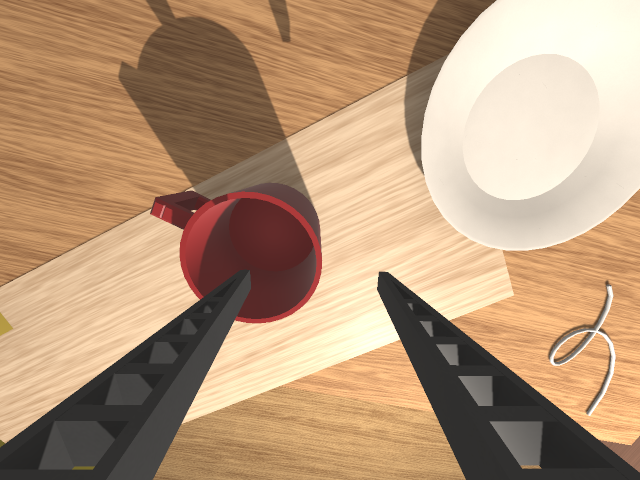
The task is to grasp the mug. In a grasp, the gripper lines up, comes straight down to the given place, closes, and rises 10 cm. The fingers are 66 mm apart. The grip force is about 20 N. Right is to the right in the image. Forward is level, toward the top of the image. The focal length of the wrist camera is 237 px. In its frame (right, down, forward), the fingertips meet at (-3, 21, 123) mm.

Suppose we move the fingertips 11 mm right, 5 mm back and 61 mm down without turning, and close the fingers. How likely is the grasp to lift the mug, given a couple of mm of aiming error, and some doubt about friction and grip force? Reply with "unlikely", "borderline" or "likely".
likely

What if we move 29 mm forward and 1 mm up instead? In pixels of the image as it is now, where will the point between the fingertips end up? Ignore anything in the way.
(314, 226)

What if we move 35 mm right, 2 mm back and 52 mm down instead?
(362, 249)
